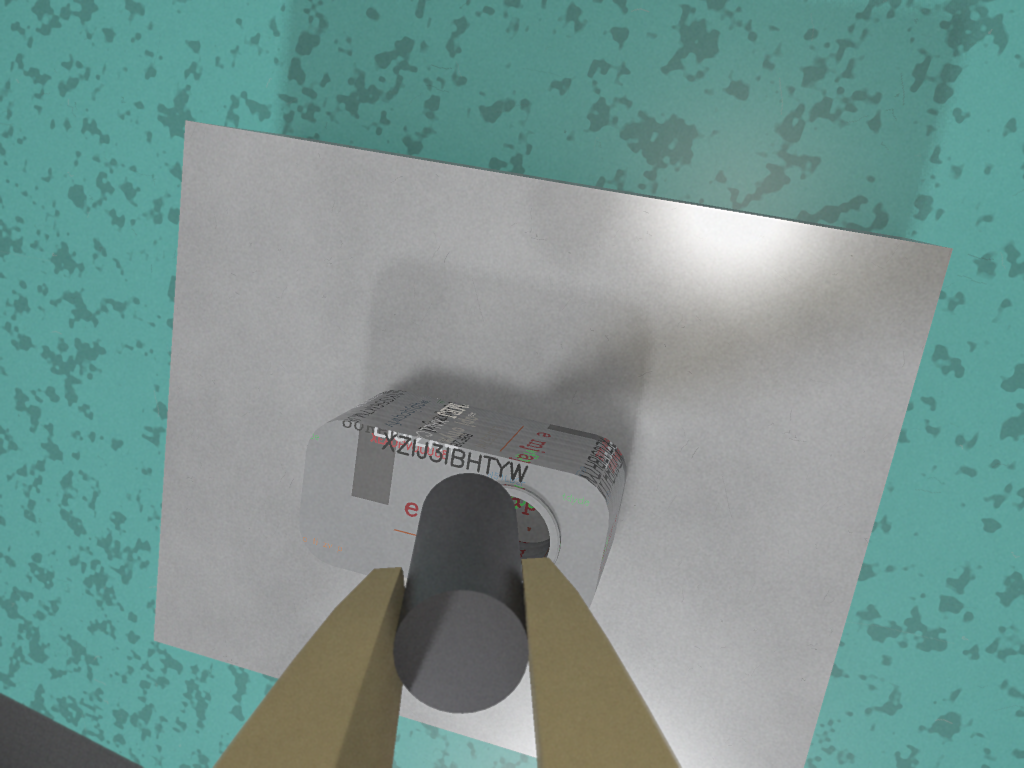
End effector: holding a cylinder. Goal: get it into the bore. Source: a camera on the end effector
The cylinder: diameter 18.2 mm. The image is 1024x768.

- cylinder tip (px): (468, 518)
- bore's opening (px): (506, 537)
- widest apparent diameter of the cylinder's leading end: 96 px
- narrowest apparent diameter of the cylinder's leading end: 90 px
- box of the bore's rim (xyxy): [463, 495, 550, 579]
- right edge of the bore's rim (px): (550, 542)
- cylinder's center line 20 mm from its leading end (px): (466, 562)
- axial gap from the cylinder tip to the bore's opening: 18 mm
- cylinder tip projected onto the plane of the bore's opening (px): (494, 488)
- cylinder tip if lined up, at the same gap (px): (482, 573)

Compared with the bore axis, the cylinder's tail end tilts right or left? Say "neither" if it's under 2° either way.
right

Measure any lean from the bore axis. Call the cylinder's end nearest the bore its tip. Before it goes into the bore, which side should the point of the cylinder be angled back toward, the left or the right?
It should be angled back toward the right.

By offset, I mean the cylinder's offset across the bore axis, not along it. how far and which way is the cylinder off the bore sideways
3 mm left

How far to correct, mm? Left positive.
-3 mm

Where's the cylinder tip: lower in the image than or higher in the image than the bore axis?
higher

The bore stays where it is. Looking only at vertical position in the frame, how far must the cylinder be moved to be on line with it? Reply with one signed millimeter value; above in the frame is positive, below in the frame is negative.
-11 mm
